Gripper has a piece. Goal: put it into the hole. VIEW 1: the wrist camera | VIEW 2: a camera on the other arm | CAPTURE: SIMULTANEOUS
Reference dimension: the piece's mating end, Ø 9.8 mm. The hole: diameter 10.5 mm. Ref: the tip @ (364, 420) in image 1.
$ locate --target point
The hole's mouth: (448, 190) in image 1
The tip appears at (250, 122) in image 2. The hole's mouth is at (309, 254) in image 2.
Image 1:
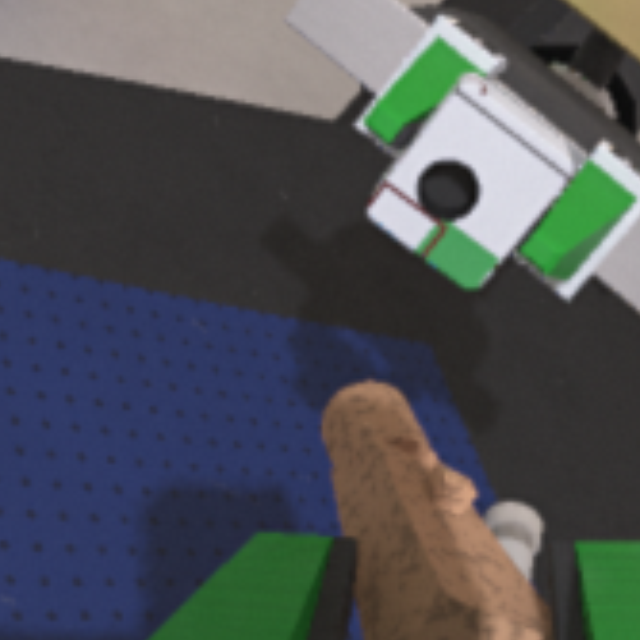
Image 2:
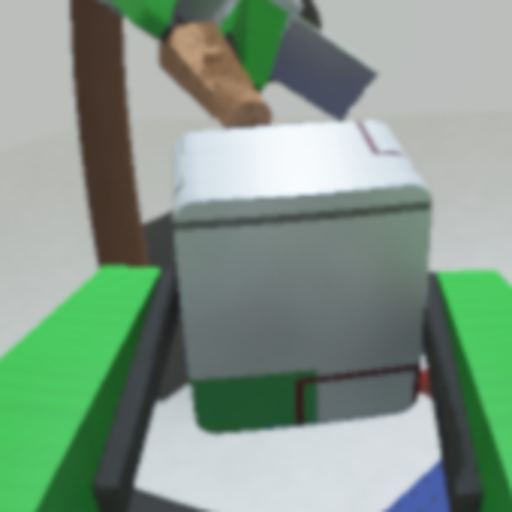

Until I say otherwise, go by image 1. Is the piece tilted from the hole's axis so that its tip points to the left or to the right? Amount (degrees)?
20° left

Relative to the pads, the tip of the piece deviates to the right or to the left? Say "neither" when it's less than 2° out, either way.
Left

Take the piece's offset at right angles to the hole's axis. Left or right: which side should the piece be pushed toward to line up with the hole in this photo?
right

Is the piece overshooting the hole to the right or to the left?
left

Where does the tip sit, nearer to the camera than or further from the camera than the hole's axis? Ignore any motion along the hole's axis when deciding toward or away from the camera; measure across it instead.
Further

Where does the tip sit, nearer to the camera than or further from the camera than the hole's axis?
Further
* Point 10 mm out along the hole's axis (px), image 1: (444, 205)
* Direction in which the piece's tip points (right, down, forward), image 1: [-0.32, -0.34, 0.88]
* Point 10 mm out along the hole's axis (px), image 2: (296, 214)
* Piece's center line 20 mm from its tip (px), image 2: (214, 78)
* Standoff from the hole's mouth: 68 mm
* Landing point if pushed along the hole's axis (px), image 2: (301, 327)
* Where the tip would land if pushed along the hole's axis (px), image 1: (415, 242)

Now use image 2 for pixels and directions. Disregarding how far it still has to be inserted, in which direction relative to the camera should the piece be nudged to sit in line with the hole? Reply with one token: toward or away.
toward

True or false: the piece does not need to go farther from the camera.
True

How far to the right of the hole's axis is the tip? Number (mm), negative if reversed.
-3

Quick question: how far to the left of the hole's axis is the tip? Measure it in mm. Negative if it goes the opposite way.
3
